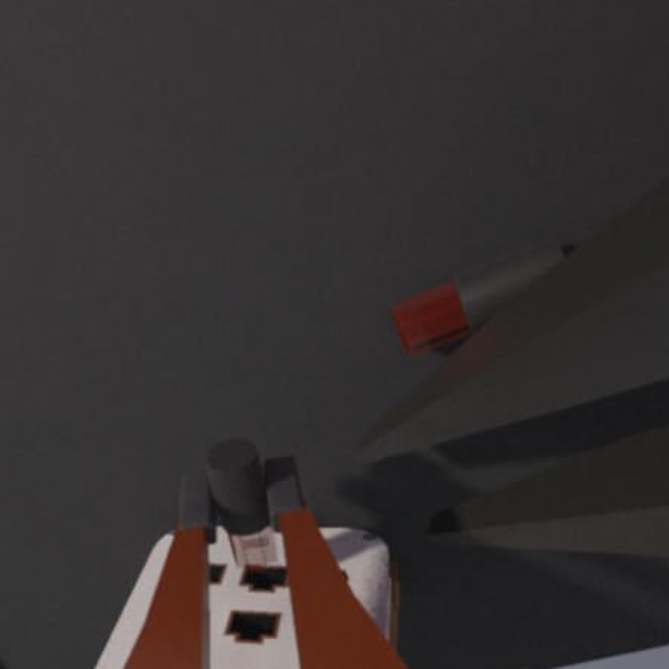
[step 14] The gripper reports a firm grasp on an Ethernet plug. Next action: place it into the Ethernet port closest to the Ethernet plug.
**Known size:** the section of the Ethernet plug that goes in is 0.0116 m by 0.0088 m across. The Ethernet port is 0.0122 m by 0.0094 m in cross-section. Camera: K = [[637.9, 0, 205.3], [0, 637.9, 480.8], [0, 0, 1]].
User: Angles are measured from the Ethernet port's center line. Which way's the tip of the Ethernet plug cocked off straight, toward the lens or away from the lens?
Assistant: Away
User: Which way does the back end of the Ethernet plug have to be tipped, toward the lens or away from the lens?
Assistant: Away from the lens
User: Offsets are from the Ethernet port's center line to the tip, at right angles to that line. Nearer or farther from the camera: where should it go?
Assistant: farther
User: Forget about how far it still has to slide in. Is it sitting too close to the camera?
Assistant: Yes
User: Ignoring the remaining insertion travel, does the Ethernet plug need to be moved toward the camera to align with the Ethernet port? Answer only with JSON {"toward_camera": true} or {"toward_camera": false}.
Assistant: {"toward_camera": false}
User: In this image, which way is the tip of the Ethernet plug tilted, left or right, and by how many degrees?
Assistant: Right, 3.0 degrees
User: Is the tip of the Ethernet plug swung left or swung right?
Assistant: It's swung right.
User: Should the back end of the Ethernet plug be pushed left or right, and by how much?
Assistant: Right, 3.0°
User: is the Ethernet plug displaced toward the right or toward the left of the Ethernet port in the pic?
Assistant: toward the left
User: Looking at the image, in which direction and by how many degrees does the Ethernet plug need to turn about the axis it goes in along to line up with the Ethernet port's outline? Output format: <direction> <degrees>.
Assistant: clockwise 13.5
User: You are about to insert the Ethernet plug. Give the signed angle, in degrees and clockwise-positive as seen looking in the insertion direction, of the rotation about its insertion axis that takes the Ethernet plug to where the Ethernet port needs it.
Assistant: +13.5°
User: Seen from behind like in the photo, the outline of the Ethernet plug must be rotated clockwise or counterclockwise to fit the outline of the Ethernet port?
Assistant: clockwise
